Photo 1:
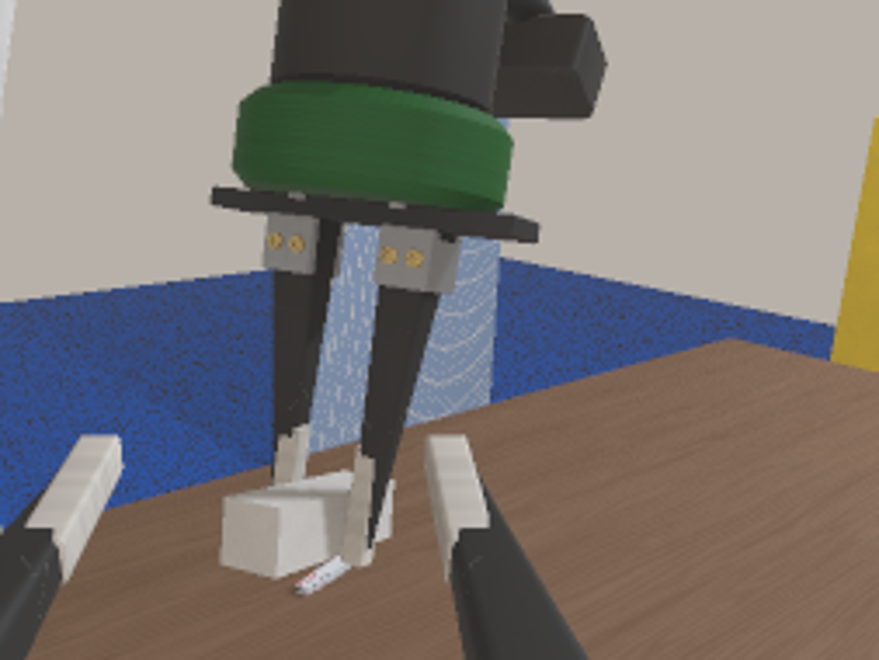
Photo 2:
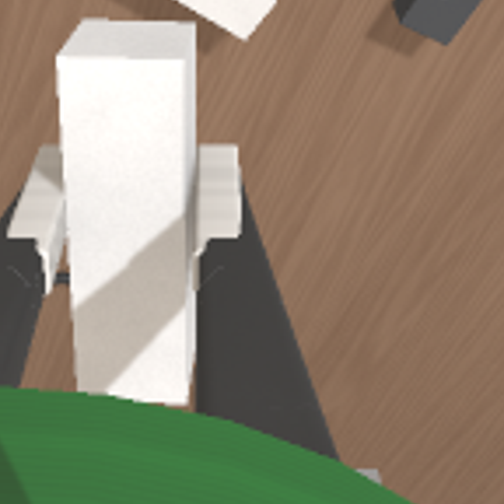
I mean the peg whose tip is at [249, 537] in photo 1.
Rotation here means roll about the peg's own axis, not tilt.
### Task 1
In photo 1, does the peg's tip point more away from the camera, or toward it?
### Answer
toward
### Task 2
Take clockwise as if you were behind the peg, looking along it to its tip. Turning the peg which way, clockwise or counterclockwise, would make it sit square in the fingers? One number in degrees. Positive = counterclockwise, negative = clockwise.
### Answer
5
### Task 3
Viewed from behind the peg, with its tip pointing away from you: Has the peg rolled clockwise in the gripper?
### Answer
yes
